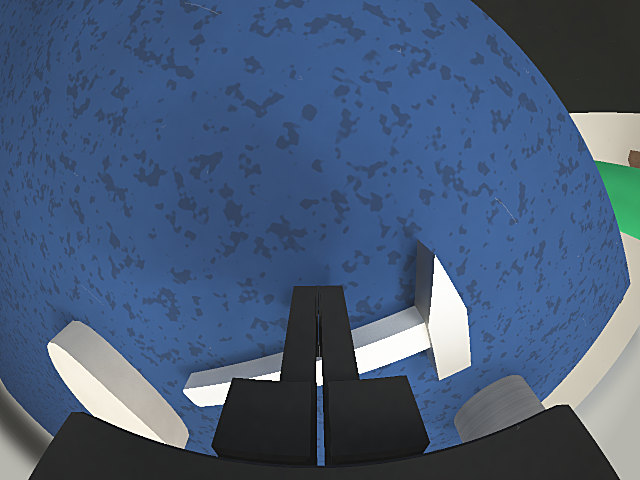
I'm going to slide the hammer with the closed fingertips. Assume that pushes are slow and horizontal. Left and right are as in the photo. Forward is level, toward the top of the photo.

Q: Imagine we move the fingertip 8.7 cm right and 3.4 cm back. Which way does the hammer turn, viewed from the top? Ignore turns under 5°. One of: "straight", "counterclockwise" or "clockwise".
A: counterclockwise
